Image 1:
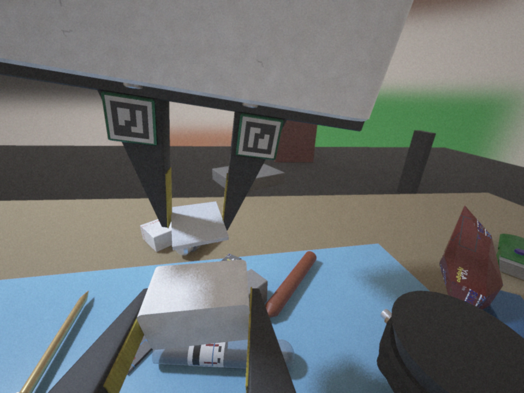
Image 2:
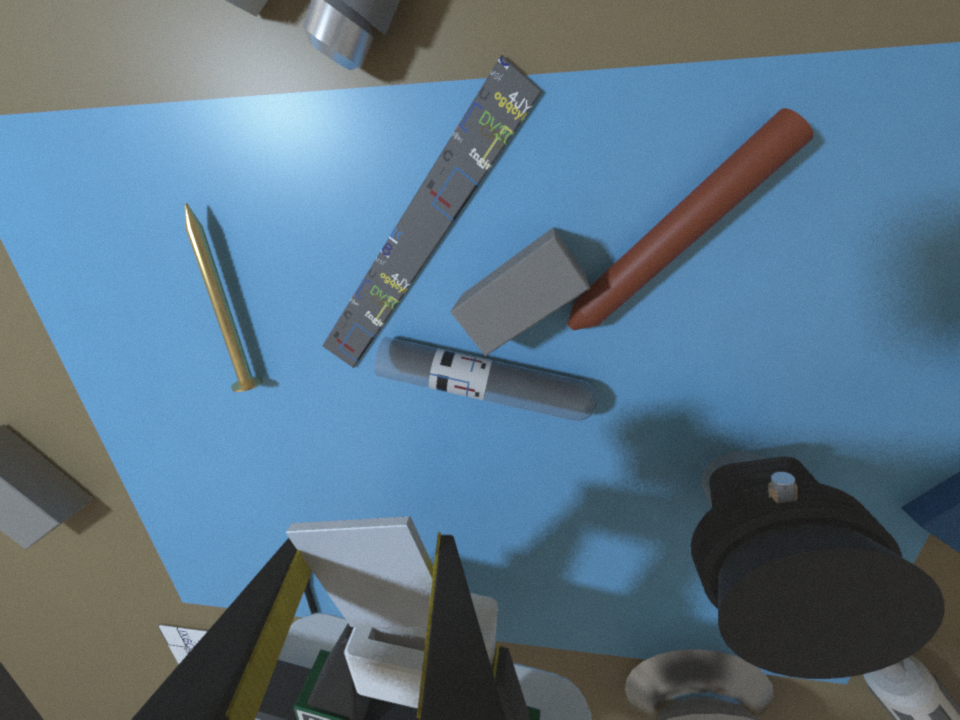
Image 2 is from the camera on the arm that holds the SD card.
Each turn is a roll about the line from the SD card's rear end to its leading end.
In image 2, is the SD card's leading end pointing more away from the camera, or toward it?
Away

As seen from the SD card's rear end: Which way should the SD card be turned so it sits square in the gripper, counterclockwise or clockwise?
Counterclockwise

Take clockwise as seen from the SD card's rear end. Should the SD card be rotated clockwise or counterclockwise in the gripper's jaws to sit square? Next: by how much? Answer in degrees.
Counterclockwise, 7°
